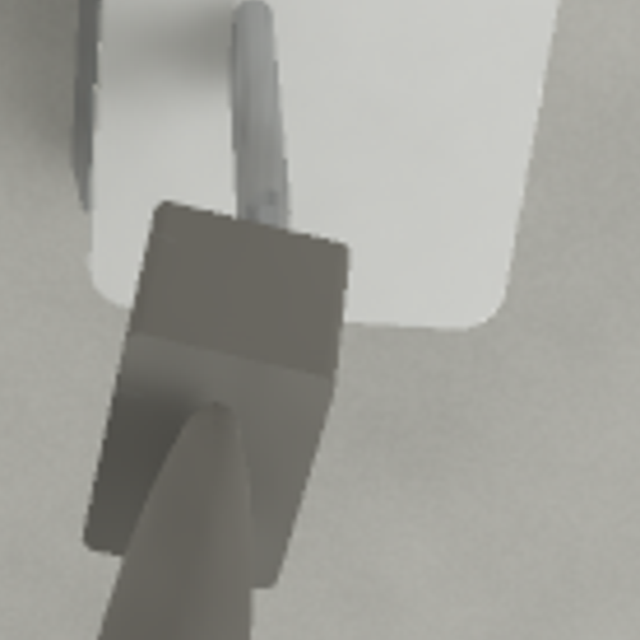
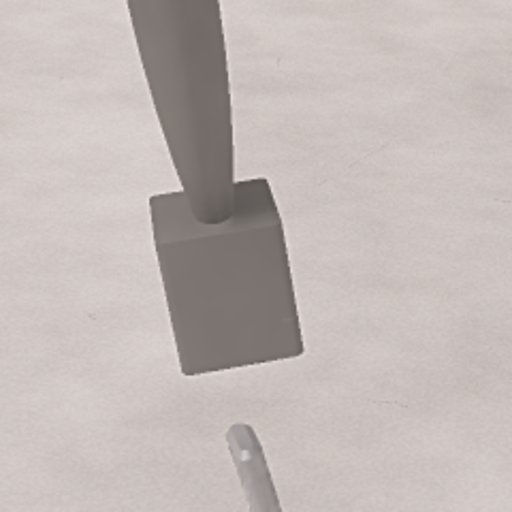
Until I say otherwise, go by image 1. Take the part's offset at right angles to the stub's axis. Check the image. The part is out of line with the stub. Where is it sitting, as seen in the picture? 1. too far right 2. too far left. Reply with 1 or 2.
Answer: 2
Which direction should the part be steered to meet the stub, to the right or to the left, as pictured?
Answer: It should be steered to the right.
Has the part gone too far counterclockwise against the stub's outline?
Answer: No
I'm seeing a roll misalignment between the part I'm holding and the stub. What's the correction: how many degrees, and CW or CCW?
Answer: 7° CCW
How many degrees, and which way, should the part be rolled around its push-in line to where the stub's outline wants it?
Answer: 7° counterclockwise.
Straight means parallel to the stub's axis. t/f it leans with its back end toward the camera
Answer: false
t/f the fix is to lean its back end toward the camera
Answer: true
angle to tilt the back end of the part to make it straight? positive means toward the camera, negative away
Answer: +6°
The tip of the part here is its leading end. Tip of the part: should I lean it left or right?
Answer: Left.
